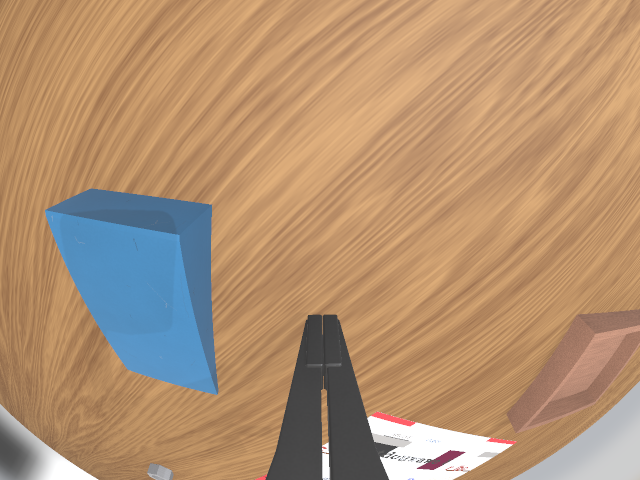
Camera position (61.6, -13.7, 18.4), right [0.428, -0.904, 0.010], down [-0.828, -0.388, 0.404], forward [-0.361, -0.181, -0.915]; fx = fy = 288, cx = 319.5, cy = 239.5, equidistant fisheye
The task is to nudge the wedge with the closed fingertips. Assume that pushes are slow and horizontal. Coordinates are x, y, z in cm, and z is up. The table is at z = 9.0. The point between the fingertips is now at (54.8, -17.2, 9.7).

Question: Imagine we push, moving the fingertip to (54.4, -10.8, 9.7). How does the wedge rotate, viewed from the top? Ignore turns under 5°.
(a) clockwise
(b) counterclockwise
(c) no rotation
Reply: b

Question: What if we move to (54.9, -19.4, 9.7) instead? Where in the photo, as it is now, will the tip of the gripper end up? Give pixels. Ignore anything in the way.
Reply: (371, 342)
